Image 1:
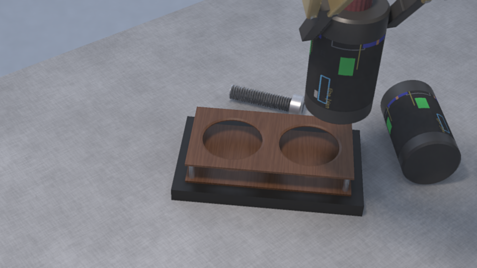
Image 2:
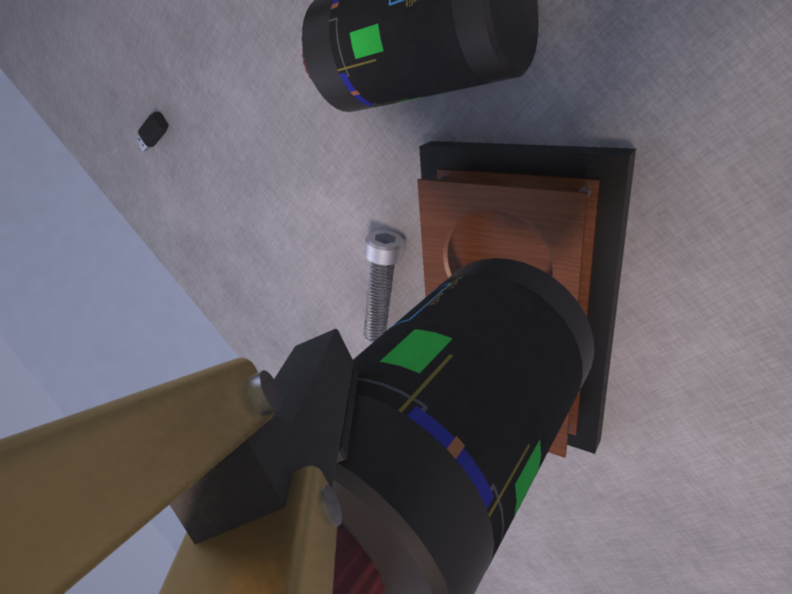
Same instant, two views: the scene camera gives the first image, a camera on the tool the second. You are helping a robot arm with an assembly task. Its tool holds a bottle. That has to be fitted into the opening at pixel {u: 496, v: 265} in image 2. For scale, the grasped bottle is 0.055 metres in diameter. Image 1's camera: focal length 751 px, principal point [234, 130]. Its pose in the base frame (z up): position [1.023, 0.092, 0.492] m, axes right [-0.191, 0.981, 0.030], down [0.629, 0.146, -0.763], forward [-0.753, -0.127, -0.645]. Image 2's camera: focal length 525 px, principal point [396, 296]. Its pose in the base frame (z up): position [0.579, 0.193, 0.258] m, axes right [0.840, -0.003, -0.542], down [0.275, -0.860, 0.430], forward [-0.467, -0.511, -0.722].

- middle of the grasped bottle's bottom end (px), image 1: [337, 104]
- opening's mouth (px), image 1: [309, 144]
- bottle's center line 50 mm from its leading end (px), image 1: [345, 53]
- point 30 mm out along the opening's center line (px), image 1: [312, 119]
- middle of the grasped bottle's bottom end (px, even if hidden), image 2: [510, 332]
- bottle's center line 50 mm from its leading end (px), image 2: [438, 421]
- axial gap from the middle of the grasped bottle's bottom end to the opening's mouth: 80 mm
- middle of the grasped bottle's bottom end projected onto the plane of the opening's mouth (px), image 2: [579, 246]
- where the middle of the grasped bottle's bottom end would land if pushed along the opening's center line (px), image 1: [326, 175]
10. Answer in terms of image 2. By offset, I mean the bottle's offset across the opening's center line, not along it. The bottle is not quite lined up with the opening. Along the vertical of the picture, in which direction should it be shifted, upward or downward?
Downward
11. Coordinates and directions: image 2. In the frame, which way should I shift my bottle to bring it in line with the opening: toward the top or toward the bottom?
bottom
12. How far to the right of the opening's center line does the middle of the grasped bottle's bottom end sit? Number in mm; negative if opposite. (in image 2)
+38
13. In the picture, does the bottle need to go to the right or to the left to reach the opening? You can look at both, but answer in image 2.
It needs to go to the left.
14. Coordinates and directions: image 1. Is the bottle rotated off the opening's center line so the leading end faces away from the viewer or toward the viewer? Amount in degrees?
0.0 degrees
